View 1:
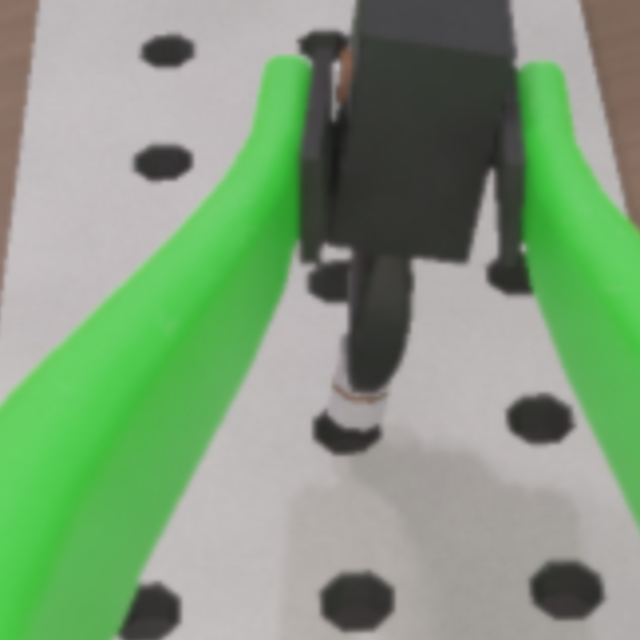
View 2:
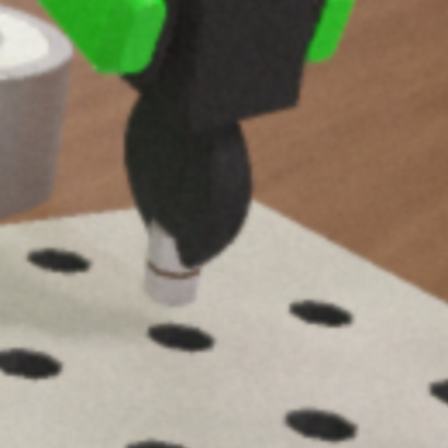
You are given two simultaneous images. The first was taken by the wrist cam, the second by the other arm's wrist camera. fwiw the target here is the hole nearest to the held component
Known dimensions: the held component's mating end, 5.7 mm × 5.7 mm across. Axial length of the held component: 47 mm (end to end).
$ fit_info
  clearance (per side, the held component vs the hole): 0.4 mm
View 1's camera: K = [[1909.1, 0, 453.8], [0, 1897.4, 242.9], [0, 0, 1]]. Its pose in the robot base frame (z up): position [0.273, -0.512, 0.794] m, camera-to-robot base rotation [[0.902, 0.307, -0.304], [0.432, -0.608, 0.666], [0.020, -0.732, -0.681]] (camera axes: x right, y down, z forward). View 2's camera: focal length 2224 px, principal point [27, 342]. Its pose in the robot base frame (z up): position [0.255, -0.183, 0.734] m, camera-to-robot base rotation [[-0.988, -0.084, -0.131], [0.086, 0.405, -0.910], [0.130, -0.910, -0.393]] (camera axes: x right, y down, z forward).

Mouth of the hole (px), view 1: [347, 428]
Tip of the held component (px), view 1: [355, 411]
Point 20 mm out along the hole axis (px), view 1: [343, 292]
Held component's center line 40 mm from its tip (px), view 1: [423, 73]
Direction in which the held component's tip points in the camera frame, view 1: [-0.18, 0.82, 0.55]
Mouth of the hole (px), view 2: [181, 337]
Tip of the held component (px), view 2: [171, 291]
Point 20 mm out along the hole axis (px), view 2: [211, 159]
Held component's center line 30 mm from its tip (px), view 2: [202, 39]
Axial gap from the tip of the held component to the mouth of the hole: 4.7 mm
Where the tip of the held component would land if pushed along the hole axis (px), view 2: [164, 331]
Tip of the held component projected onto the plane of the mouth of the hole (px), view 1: [355, 441]

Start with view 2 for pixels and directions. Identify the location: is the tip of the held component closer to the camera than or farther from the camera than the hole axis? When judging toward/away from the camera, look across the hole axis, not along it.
Farther

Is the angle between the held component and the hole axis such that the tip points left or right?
Right

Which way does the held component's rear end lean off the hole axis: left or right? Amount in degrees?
Left, 2°

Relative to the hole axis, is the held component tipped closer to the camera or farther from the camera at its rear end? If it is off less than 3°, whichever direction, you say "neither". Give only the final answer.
Closer

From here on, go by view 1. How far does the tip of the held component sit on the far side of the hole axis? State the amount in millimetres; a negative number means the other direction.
-1.8

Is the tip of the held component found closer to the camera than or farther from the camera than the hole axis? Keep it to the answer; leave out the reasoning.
Closer
